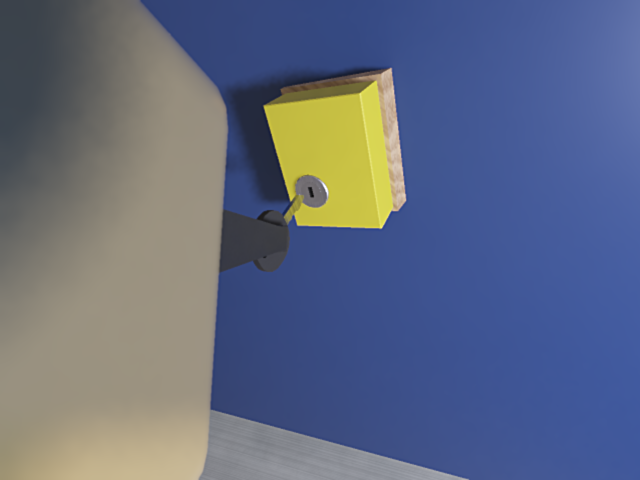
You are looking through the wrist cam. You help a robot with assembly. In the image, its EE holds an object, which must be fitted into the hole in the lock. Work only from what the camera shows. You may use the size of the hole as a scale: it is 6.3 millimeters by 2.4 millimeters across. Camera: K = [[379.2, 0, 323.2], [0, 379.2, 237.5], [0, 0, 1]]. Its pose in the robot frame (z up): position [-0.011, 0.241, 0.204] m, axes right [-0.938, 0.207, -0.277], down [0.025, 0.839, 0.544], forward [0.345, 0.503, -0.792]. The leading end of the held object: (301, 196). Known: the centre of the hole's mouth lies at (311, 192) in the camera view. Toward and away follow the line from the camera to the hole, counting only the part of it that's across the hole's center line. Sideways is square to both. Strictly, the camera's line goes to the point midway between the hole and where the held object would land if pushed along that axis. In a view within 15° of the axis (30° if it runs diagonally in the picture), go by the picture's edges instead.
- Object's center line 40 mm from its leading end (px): (263, 250)
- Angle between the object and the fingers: 42 deg
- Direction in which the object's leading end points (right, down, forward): [0.38, -0.67, 0.64]
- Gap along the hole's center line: 1.05 cm
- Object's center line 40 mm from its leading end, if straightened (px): (261, 238)
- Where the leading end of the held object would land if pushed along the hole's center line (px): (310, 187)
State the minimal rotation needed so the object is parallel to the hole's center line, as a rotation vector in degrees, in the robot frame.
[9, -1, -1]
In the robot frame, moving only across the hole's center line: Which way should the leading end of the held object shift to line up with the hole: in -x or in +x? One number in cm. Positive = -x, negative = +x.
-0.04
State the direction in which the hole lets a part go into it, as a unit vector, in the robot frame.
[-0.13, 0.00, -0.99]
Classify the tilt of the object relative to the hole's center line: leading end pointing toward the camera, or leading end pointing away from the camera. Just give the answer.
Toward
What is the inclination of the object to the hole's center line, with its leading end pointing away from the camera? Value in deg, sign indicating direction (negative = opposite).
-7
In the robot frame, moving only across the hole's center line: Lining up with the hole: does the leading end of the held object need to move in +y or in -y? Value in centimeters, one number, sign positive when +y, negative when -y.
0.31
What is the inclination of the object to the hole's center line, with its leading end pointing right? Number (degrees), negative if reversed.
-6
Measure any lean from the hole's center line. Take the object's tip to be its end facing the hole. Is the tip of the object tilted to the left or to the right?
The tip is tilted to the left.
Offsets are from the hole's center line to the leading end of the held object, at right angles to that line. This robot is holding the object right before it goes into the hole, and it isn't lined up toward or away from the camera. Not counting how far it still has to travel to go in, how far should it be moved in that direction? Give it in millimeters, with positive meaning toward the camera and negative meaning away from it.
-2.3 mm
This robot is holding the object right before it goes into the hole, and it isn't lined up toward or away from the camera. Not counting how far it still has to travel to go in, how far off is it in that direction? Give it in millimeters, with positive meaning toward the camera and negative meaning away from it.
+2.3 mm
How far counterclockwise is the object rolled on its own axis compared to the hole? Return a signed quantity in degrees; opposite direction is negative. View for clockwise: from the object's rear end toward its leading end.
-1
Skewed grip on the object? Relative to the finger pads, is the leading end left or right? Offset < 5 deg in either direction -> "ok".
ok
